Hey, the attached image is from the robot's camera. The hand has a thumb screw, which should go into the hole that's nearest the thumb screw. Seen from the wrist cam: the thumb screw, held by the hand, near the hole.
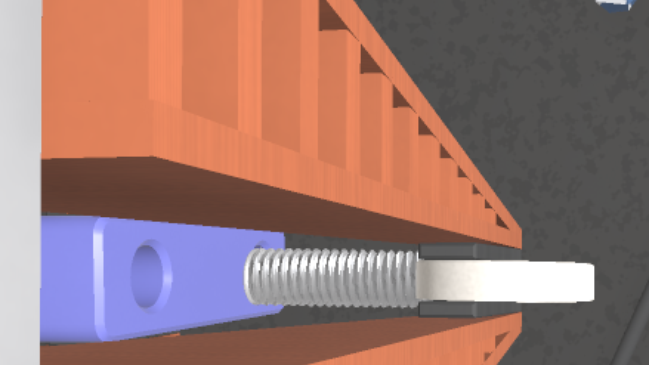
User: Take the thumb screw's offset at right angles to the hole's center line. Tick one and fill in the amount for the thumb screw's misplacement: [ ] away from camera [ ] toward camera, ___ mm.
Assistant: Toward camera, 1.6 mm
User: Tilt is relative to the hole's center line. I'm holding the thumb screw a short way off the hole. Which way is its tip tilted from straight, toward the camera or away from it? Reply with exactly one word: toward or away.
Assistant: toward
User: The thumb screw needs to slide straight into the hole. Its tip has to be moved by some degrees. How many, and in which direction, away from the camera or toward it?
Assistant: 2 degrees, away from the camera.
